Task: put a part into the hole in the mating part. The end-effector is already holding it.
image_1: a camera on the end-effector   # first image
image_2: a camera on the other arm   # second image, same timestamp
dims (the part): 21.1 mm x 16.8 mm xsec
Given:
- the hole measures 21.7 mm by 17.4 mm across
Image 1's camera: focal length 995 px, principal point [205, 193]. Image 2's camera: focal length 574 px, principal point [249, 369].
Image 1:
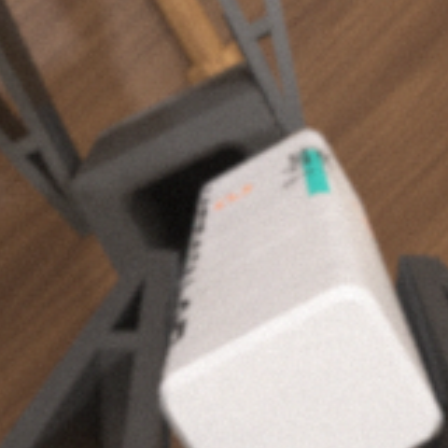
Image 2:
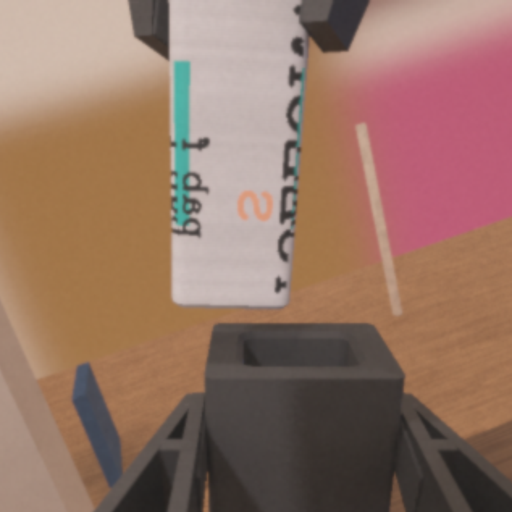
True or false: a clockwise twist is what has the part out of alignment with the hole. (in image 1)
False

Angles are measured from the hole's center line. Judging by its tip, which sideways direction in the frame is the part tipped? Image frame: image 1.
Right

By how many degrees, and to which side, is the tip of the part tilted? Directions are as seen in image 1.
3° to the right

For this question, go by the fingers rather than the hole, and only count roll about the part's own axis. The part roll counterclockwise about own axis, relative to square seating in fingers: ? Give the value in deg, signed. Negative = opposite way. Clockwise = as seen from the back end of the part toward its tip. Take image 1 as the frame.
+32

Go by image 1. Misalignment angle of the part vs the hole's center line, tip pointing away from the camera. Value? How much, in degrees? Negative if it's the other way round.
0

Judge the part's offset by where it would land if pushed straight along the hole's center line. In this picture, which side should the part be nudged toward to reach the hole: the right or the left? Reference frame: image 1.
It should be nudged toward the left.

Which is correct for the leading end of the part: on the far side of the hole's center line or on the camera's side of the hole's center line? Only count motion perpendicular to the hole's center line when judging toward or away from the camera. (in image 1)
Camera's side

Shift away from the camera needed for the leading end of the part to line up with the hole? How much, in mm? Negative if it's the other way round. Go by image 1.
+3.4
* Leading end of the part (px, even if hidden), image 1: [281, 202]
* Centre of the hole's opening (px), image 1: [202, 216]
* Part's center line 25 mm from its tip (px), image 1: [285, 252]
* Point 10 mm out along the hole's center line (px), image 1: [202, 234]
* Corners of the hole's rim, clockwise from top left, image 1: [119, 199], [237, 141], [284, 233], [168, 288]
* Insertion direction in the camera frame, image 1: [0.00, -0.25, 0.97]
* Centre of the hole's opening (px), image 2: [298, 347]
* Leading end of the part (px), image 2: [230, 296]
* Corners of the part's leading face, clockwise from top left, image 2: [180, 284], [276, 286], [285, 309], [177, 307]
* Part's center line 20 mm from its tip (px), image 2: [233, 186]
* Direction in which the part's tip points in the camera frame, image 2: [-0.04, 0.91, 0.41]
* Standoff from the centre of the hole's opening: 9.9 mm
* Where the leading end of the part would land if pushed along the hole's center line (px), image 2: [230, 345]
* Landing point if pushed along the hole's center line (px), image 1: [277, 187]

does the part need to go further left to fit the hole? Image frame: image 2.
no

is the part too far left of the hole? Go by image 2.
yes
